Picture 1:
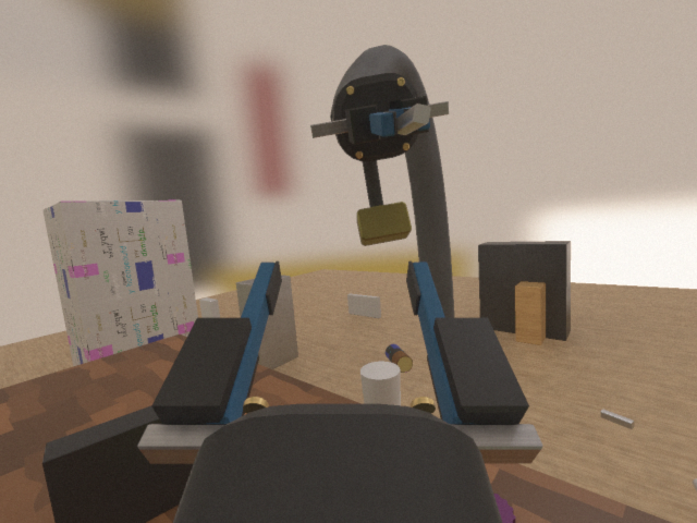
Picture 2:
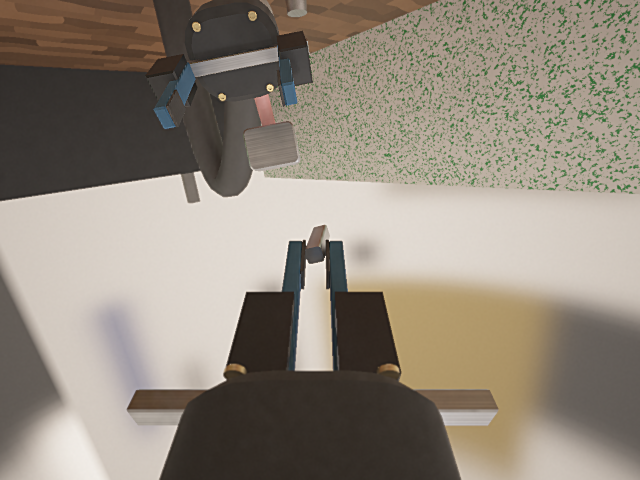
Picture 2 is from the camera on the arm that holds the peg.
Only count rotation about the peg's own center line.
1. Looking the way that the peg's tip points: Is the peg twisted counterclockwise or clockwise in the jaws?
counterclockwise
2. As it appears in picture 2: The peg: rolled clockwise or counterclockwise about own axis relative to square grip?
counterclockwise
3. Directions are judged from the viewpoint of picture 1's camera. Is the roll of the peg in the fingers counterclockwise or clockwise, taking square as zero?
clockwise
